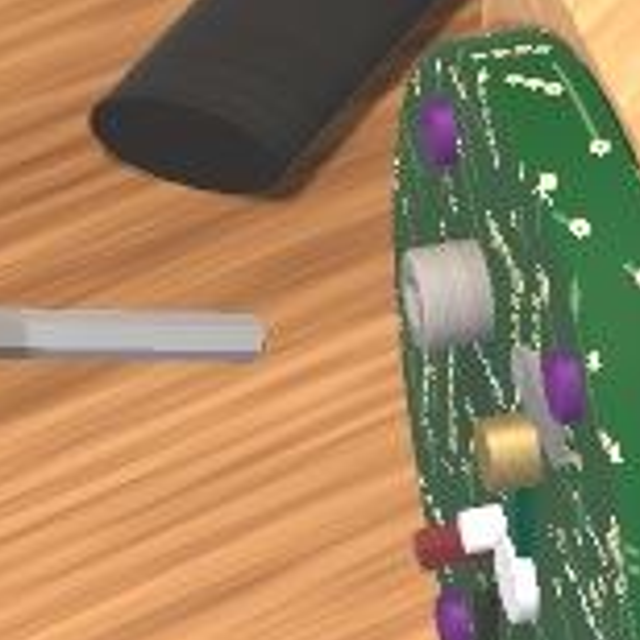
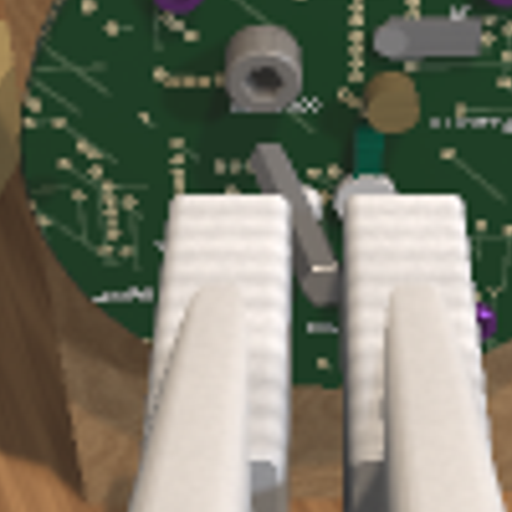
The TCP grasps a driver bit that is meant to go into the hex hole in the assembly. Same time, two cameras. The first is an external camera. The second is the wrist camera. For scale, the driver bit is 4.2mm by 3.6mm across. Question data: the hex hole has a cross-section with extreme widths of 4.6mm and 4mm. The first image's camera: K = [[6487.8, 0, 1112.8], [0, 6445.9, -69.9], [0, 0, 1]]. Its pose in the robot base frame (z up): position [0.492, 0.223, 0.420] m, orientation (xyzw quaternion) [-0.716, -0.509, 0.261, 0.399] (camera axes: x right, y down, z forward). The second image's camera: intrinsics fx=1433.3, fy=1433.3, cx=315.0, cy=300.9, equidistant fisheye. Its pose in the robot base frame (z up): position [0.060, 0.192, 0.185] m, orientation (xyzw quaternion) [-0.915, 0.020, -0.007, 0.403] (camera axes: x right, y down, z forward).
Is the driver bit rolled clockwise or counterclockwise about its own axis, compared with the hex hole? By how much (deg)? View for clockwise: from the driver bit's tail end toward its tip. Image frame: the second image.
Hard to tell from this view: probably between 18° clockwise and 14° counterclockwise. A closer look or another angle would help.
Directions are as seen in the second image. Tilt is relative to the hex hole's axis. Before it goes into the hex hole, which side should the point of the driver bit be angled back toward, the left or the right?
It should be angled back toward the right.
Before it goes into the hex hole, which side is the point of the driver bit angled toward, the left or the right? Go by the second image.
It's angled toward the left.
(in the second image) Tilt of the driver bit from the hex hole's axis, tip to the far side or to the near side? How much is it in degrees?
far side, 19°
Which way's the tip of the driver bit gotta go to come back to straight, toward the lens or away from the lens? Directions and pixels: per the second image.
Toward
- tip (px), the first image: (256, 338)
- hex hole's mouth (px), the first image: (412, 302)
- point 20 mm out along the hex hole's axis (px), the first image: (180, 344)
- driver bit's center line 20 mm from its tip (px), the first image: (37, 333)
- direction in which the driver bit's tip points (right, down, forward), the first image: [0.83, 0.05, 0.56]
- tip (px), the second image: (267, 158)
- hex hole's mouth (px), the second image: (263, 84)
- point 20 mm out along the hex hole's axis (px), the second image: (265, 190)
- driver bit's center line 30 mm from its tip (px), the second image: (312, 258)
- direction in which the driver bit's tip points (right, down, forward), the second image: [-0.16, -0.39, 0.91]
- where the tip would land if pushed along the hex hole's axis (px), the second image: (266, 88)
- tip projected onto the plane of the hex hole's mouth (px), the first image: (413, 309)
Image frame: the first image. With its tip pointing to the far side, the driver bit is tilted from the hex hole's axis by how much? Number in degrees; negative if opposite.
17
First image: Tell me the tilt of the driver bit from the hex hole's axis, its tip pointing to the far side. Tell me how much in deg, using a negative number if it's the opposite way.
17
